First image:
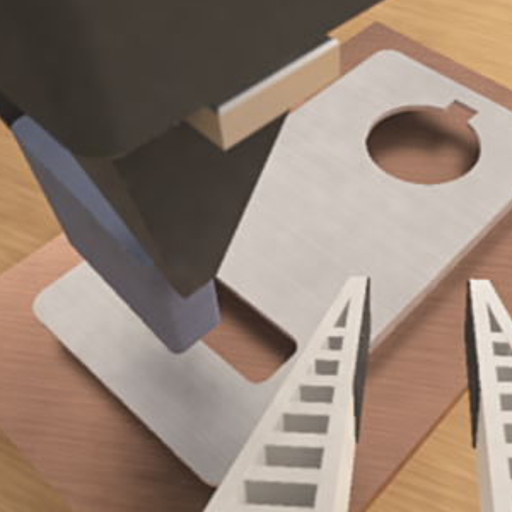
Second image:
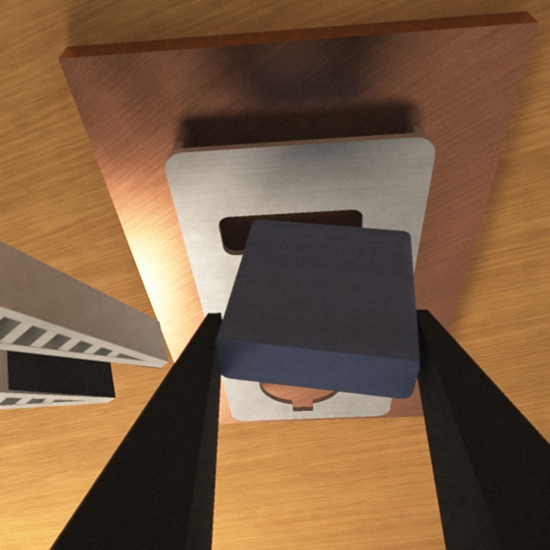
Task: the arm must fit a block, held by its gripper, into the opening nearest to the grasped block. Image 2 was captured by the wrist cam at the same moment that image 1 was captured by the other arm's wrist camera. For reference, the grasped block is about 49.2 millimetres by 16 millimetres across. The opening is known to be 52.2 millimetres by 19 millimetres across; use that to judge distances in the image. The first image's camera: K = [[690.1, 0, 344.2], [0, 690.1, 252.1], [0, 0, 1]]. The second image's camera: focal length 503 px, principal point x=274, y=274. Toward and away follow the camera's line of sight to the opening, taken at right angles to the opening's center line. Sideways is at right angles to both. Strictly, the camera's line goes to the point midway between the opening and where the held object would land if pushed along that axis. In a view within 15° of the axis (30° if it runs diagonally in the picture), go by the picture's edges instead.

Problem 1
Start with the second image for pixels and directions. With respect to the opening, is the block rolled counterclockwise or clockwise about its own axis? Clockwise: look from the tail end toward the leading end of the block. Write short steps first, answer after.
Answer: Across its leading end, its midline runs from x=252, y=238 to x=408, y=251
Matched to the opening, that would run from x=253, y=241 to x=408, y=248
So it's rolled about 3° clockwise
Final answer: Clockwise
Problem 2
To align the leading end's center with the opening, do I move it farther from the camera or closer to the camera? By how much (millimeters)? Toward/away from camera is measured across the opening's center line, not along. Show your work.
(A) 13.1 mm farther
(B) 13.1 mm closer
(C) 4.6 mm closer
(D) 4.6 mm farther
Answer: The second image: leading end at x=329, y=245, opening at x=291, y=233
The first image: leading end at x=142, y=278, opening at x=219, y=315
Let g be the gap along the axis, d the offset away from the second image's camera, and s the offset to the right in the second image
s ≈ 12.5 mm
In the second image it looks 4.2 mm out along the axis: 0.66 g + 0.75 d - 0.04 s = 4.2
In the first image it looks -17.9 mm across the axis (right is positive): 0.84 d - 0.55 s = -17.9
Solving: g = 22.0 mm, d = -13.1 mm
Final answer: A
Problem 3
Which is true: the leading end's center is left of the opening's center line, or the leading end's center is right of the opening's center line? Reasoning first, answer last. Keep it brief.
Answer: Leading end at x=329, y=245, opening at x=291, y=233
Gap along the axis ≈ 22.1 mm
Pushed straight in, it lands at x=324, y=202
Its miss has a component of 35.2 px right
Scale that way ≈ 2.8 px/mm
Offset = 35.2 / 2.8 = 12.6 mm
Final answer: Right
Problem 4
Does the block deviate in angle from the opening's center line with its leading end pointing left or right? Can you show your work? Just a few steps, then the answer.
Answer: Leading end at x=329, y=245
30 mm back along its center line: x=320, y=313
If it were straight, that would be at x=337, y=318
The difference has a component of 16.2 px left
At about 3.66 px/mm, that's 16.2 / 3.66 = 4.4 mm
Its tail end leans asin(4.4 / 30) = 8° that way, so its leading end points right
Final answer: Right
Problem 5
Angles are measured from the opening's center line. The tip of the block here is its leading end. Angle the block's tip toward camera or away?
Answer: toward
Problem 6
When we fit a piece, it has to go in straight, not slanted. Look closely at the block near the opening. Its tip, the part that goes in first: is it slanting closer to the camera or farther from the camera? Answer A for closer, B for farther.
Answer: B
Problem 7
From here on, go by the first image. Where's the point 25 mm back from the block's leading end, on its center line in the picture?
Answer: x=125, y=232
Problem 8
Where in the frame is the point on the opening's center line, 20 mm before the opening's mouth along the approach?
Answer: x=210, y=277
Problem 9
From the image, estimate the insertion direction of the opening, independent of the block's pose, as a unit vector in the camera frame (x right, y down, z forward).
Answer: [-0.02, 0.61, 0.79]
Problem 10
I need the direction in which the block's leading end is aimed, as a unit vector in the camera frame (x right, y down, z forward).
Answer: [-0.09, 0.49, 0.87]
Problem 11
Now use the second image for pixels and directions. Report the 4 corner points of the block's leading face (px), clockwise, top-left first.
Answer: x=251, y=218, x=412, y=231, x=404, y=270, x=254, y=257
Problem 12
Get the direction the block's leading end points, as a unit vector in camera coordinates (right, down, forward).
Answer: [0.15, -0.67, 0.73]
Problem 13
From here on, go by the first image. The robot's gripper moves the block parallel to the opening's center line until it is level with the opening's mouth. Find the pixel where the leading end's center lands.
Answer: x=158, y=321
